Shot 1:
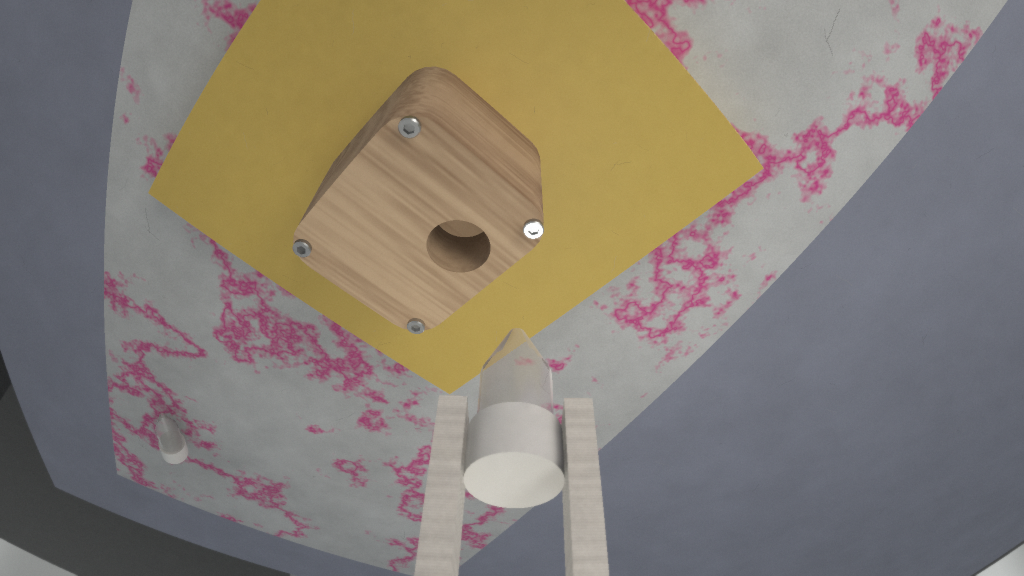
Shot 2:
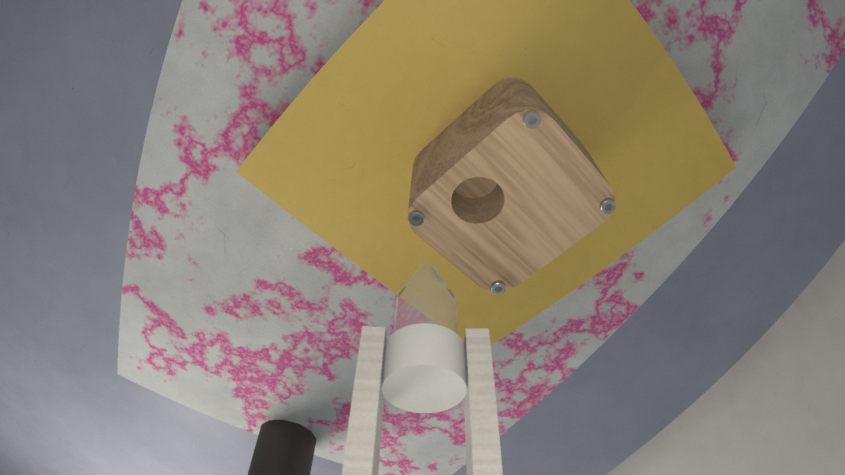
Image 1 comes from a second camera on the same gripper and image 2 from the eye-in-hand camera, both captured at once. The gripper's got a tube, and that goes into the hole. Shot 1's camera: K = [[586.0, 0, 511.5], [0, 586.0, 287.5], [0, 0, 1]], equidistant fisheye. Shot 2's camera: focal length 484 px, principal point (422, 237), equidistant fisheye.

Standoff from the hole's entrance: 0.0387 m
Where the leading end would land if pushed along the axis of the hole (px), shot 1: (518, 243)

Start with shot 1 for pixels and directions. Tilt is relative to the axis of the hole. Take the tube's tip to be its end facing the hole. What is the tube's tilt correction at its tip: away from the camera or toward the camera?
The tip needs 2.9° toward the camera.

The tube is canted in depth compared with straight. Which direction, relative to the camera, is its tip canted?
Away from the camera
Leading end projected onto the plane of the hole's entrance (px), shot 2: (428, 203)

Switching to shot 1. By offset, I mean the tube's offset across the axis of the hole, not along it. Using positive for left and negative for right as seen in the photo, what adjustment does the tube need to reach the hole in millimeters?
+17.8 mm
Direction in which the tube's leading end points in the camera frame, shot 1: [0.02, -0.60, 0.80]
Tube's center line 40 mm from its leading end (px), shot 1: (514, 465)

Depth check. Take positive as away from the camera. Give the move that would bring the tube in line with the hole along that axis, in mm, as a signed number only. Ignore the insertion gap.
+3.1

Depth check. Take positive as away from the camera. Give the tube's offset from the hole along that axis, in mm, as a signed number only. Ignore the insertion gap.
-3.1

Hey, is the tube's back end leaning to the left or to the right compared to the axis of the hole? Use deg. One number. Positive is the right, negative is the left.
-0.5
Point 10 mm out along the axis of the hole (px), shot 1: (455, 267)
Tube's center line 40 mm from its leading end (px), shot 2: (424, 377)
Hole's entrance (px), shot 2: (478, 200)
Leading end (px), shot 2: (426, 268)
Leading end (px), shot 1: (516, 334)
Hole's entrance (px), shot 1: (458, 247)

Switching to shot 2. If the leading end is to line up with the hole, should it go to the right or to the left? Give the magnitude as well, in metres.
Right, 0.0180 m
